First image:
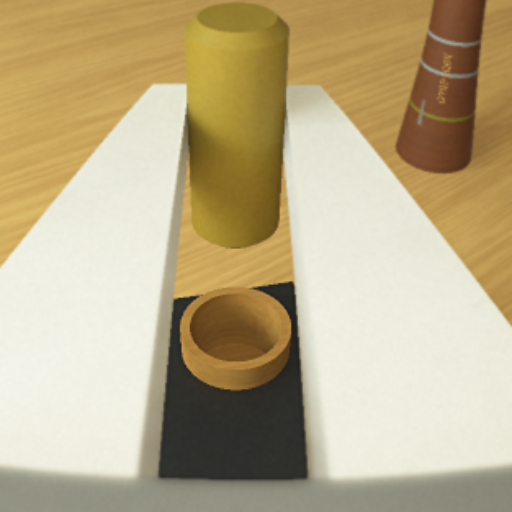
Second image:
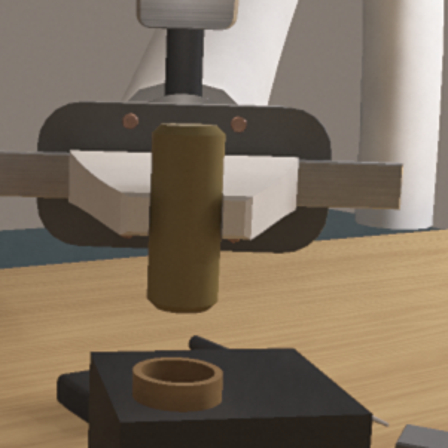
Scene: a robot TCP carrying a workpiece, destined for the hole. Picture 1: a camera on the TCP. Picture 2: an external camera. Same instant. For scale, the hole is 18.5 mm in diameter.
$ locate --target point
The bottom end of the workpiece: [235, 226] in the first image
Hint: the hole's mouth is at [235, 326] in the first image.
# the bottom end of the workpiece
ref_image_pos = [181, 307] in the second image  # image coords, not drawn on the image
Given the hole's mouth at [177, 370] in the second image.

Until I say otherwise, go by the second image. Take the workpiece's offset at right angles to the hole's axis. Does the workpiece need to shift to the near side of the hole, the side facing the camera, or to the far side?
far
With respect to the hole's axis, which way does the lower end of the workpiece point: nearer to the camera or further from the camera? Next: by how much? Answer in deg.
0°
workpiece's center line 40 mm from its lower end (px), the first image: [236, 33]
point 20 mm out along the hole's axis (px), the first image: [236, 253]
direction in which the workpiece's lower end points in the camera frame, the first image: [-0.01, 0.84, 0.55]
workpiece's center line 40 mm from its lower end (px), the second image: [188, 137]
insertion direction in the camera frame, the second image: [-0.03, 0.99, 0.15]
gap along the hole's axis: 18.6 mm
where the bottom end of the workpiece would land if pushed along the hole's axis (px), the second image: [179, 382]
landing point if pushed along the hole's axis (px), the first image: [234, 293]
